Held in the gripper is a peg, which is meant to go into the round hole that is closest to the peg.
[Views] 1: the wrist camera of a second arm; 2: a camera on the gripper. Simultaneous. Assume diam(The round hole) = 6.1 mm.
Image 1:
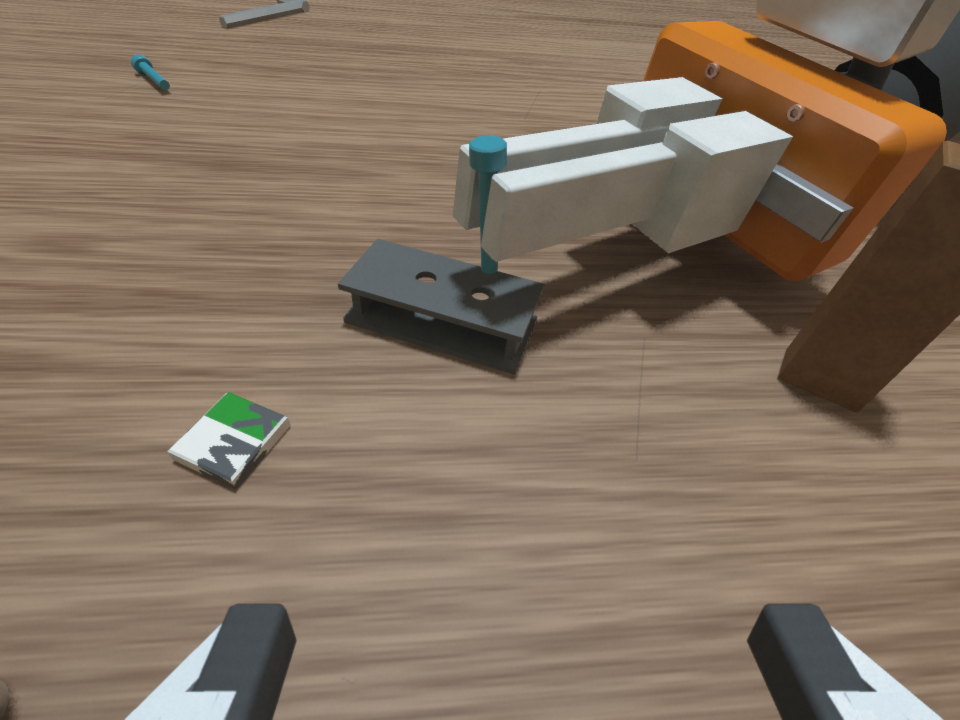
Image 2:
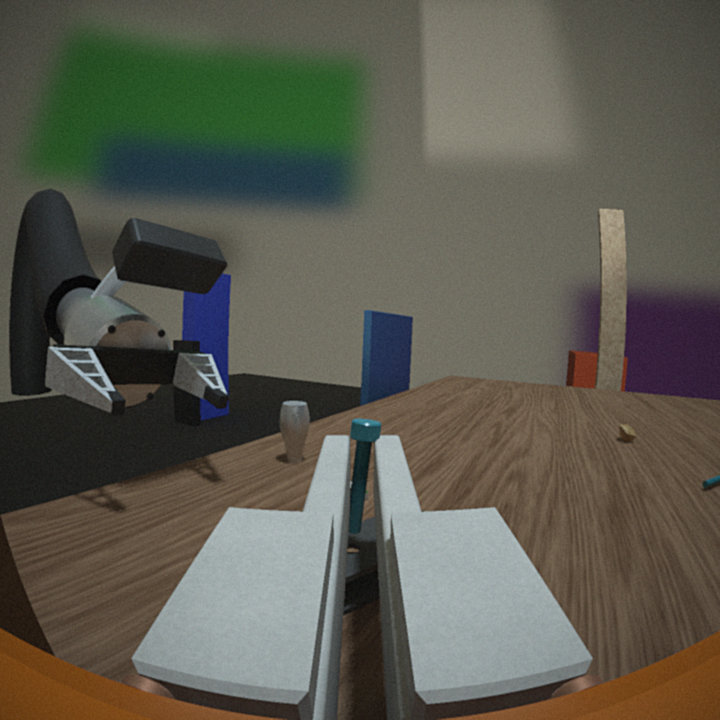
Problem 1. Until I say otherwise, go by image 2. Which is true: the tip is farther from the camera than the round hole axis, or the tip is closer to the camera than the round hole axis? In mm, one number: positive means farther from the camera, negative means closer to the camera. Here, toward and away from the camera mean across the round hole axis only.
-2.5
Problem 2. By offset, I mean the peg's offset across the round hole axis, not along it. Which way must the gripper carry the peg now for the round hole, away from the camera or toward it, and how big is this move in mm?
Away from the camera, 2.5 mm.
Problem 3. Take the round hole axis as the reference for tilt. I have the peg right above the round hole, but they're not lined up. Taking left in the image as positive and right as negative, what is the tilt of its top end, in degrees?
-4.5°
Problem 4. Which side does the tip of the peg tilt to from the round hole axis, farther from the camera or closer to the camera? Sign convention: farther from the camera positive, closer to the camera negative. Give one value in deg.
-4.2
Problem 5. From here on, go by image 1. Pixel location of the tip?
x=489, y=268
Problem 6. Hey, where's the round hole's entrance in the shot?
x=480, y=293
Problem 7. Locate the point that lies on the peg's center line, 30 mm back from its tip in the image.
x=488, y=172
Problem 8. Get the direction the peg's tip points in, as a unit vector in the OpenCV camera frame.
[0.02, 0.70, 0.72]
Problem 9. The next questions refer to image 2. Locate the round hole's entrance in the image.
x=352, y=547
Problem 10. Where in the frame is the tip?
x=353, y=530
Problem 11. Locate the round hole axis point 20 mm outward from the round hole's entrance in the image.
x=353, y=497
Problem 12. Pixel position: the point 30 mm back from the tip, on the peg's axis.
x=363, y=445
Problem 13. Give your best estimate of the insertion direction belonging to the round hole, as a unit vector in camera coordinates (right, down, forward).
[-0.04, 0.99, 0.10]
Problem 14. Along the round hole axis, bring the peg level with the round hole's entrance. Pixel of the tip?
x=352, y=551
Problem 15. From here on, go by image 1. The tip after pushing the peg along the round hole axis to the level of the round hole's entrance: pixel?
x=487, y=290
